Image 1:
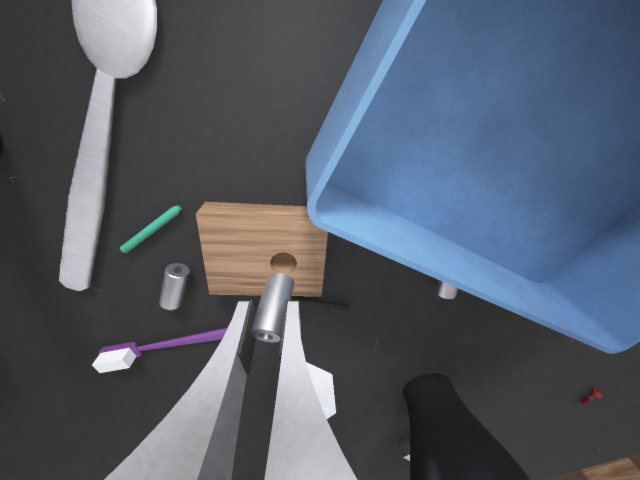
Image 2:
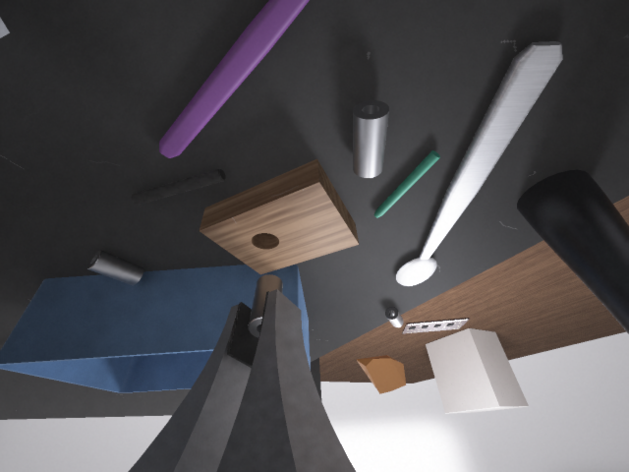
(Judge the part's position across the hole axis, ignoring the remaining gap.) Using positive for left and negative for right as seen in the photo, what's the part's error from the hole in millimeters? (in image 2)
-3.4 mm
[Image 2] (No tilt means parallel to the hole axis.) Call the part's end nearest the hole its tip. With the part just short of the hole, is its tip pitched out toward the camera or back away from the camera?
Back away from the camera
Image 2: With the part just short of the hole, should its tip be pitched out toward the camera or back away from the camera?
Out toward the camera
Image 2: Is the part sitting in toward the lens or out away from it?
out
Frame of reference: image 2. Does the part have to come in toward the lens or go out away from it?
in
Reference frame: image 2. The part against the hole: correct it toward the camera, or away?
toward the camera
